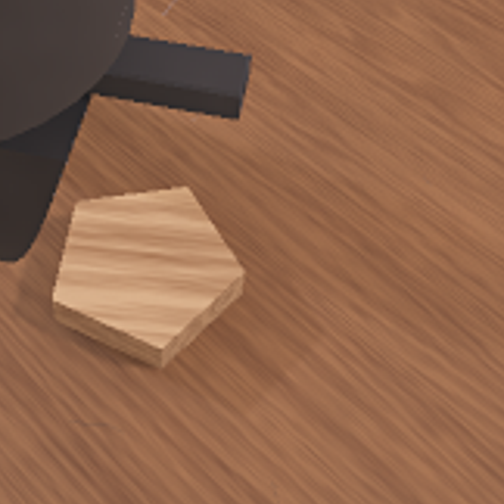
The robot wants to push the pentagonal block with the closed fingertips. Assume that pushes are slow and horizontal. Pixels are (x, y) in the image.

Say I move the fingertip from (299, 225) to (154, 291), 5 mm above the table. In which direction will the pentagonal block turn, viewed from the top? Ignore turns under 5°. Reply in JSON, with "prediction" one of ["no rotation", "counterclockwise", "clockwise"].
{"prediction": "clockwise"}
